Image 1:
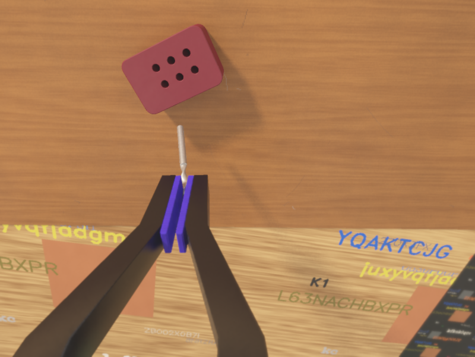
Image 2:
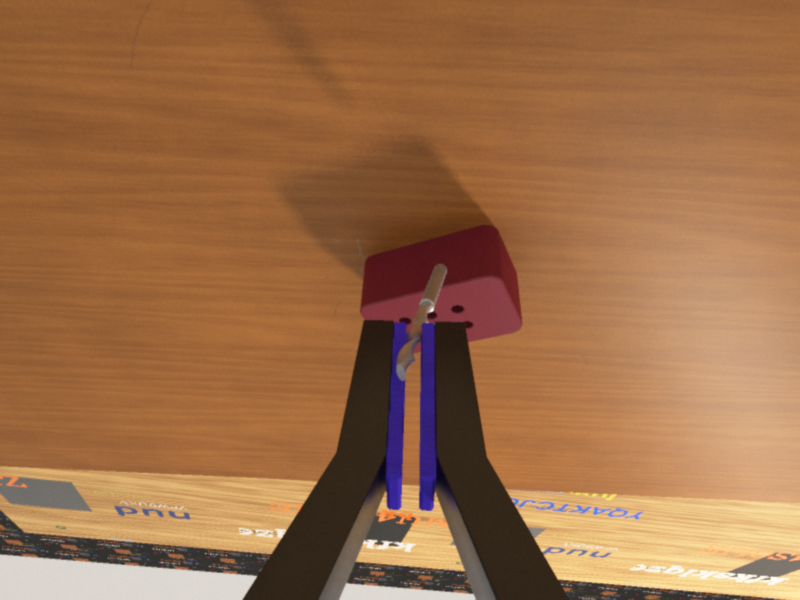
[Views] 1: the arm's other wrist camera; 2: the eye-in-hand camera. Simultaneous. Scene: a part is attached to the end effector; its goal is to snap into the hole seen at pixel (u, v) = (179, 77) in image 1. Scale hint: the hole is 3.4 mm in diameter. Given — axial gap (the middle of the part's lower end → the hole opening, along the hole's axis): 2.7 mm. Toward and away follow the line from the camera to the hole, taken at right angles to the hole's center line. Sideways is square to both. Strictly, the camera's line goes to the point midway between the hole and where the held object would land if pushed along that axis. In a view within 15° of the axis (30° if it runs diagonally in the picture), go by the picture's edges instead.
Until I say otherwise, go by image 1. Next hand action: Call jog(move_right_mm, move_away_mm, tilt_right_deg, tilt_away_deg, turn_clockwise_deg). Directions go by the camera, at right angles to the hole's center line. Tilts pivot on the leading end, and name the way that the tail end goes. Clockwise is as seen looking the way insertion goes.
jog(-11.6, -18.9, -24, -19, 0)
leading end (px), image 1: (180, 127)
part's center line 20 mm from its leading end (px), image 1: (183, 161)
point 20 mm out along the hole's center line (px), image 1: (171, 87)
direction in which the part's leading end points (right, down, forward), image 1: [-0.16, -0.84, 0.52]
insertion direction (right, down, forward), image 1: [-0.01, -0.48, 0.87]
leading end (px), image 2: (440, 269)
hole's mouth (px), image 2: (430, 315)
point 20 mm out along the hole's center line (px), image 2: (430, 380)
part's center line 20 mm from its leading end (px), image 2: (428, 302)
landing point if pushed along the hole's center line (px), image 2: (440, 260)
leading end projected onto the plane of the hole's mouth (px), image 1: (181, 125)
